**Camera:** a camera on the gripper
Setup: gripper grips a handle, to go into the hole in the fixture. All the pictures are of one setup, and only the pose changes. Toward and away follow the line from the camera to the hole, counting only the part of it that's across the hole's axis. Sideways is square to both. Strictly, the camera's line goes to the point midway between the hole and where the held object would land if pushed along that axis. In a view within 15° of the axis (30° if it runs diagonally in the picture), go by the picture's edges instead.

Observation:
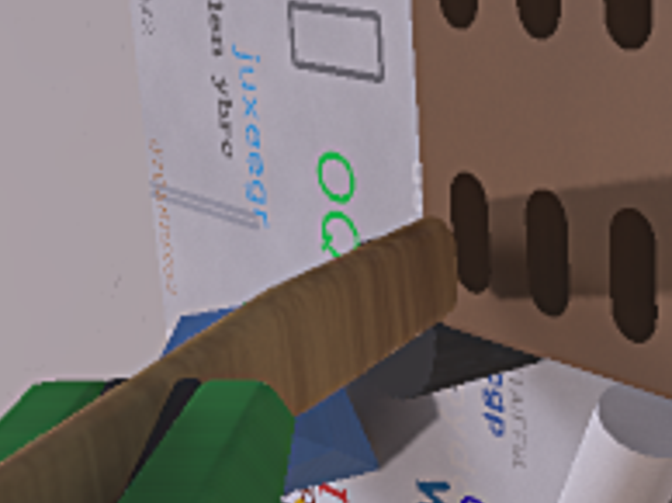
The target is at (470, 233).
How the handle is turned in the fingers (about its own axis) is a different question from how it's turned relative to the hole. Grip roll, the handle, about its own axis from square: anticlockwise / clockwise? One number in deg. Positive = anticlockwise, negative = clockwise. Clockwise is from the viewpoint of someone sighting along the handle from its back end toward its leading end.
0

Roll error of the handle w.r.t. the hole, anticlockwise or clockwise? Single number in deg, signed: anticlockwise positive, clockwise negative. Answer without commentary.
3

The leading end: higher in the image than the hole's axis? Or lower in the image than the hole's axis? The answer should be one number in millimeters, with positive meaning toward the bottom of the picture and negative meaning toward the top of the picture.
3.2

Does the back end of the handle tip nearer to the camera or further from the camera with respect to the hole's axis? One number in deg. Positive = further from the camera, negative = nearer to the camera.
-34

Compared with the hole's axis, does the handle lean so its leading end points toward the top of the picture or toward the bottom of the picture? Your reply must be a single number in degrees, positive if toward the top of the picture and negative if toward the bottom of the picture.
8

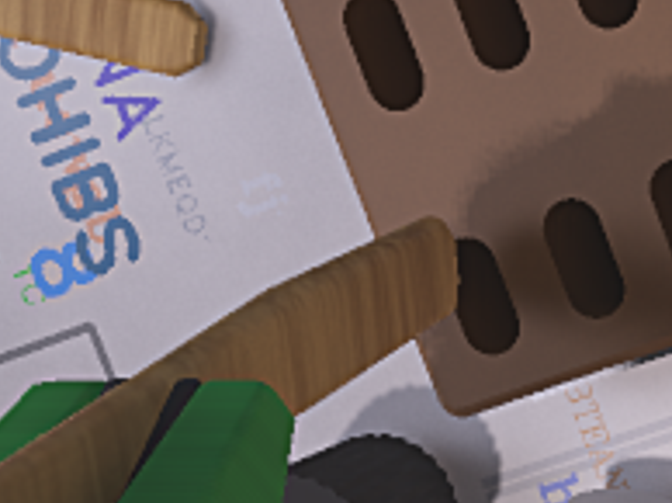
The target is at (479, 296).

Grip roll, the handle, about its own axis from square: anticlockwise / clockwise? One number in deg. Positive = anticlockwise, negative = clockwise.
0

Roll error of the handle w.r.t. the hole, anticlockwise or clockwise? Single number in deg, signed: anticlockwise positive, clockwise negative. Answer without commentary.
-20

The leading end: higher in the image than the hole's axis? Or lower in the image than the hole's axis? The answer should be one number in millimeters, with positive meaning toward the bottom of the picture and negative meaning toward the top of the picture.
-6.2

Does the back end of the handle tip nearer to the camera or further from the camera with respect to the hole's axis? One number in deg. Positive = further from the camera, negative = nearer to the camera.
-4

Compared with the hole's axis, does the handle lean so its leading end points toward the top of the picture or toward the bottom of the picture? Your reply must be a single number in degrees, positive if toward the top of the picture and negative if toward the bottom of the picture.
8

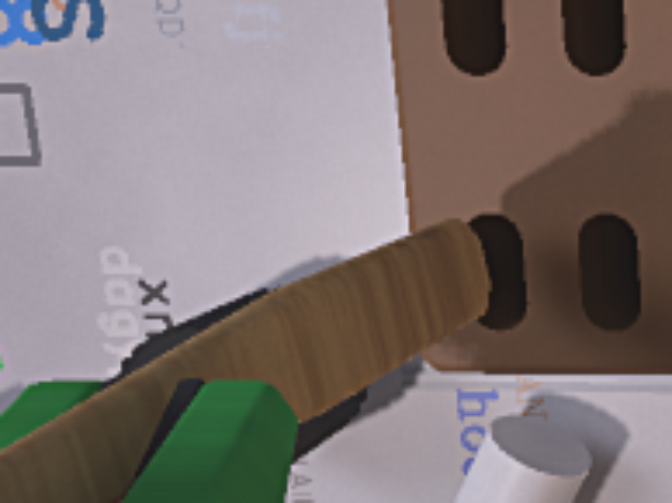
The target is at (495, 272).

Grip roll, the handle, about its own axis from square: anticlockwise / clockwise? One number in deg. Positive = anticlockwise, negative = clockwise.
9

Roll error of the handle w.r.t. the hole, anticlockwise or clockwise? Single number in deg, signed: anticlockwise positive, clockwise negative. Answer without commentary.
9

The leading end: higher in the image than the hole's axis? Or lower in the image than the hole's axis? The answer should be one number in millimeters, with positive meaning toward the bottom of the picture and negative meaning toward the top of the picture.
-2.8

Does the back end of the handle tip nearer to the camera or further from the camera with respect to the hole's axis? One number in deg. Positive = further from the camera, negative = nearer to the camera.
2

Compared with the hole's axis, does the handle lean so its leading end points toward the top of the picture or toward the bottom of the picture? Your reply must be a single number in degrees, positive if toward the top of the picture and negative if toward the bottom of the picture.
-1

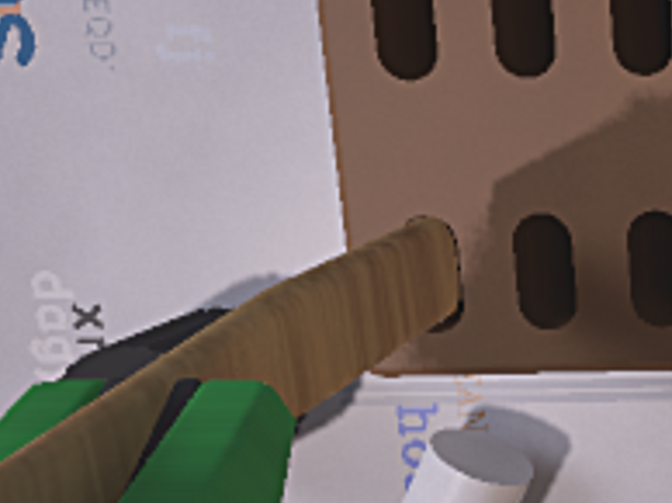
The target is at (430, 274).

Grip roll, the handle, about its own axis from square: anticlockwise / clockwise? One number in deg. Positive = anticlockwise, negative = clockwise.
2

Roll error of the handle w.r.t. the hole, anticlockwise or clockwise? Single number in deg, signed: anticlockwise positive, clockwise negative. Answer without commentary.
1

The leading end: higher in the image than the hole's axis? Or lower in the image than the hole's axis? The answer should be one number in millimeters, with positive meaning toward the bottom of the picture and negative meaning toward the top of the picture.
-0.8

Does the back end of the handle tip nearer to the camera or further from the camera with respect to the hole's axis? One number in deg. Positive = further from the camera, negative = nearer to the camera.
2

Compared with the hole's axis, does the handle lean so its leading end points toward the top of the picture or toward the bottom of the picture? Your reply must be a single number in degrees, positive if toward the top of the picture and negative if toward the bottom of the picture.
1

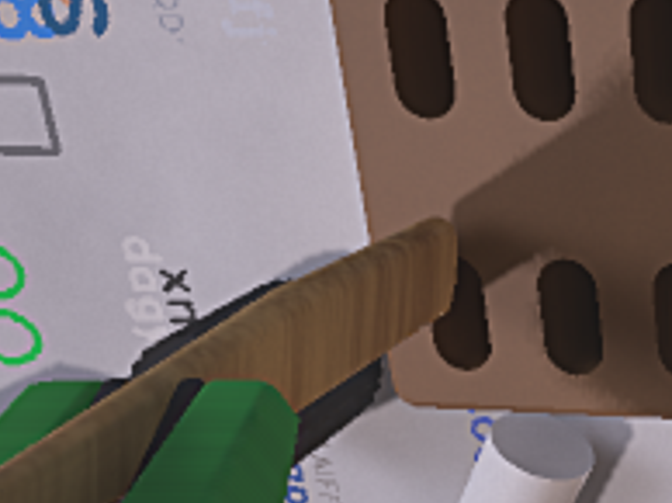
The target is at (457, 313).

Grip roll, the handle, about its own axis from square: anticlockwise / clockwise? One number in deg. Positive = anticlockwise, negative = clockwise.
-9

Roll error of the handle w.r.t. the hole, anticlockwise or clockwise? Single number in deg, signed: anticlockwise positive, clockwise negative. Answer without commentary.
-9

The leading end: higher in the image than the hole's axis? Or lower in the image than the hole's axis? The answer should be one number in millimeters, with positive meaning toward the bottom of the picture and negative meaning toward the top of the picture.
-7.2

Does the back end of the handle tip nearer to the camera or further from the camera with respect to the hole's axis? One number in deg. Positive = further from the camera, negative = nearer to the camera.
-9

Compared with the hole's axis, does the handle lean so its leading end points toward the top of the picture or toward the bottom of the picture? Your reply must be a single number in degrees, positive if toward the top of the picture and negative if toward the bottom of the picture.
-1
